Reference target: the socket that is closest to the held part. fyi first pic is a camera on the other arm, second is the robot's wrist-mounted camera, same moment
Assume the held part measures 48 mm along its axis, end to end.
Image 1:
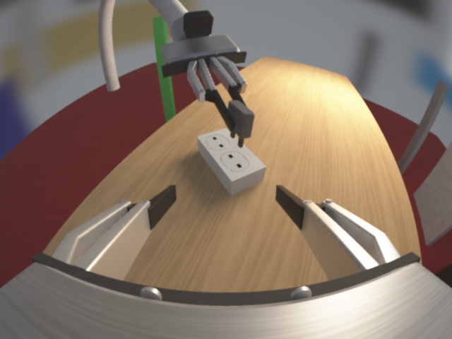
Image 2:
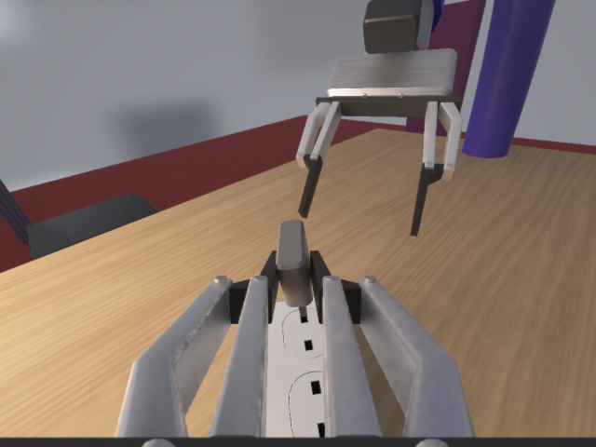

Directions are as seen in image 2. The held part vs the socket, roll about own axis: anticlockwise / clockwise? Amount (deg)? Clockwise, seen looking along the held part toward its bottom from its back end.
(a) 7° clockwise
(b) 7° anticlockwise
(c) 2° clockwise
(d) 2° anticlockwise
a
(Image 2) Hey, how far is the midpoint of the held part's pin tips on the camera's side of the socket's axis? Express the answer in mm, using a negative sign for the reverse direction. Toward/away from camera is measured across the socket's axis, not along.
-0.1
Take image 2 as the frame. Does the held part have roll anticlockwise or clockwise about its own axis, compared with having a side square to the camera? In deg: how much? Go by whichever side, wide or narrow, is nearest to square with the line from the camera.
clockwise, 8°
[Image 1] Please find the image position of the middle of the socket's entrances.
(234, 160)
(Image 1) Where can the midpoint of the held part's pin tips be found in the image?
(236, 141)
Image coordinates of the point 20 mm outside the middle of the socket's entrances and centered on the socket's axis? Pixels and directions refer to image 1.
(235, 149)
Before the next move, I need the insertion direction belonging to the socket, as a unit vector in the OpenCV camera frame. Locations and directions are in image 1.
[-0.02, 0.71, 0.70]
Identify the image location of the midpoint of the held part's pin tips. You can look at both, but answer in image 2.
(303, 298)
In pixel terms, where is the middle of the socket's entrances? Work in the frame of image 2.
(306, 331)
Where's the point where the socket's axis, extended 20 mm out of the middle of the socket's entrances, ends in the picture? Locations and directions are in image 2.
(304, 312)
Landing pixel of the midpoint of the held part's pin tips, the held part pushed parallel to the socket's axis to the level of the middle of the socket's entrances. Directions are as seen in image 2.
(306, 331)
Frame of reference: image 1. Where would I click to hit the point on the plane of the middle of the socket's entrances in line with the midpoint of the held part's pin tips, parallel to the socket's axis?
(234, 160)
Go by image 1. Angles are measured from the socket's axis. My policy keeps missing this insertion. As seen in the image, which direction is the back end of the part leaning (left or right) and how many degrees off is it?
Right, 4 degrees
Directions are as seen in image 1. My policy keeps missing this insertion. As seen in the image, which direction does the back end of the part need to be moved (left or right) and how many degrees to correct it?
Left, 4 degrees
